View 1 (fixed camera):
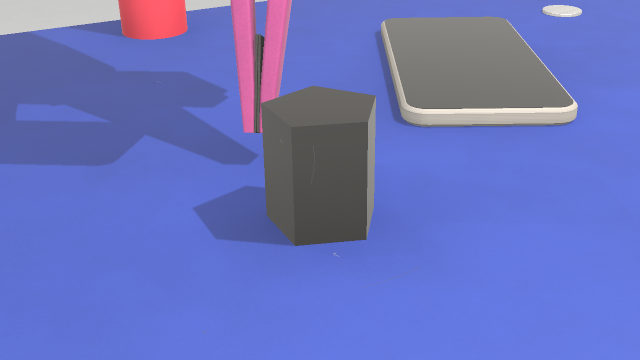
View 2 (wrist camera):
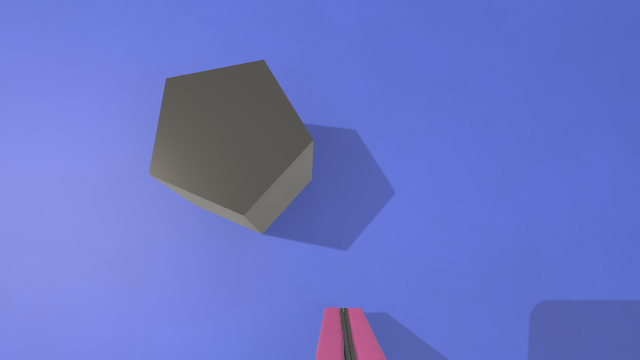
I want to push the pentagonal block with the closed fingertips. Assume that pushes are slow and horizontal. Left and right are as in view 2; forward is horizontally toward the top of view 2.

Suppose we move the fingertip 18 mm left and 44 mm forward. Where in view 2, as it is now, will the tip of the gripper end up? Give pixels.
(278, 170)

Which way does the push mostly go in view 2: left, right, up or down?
up

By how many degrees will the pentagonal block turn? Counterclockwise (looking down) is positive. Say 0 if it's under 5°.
22
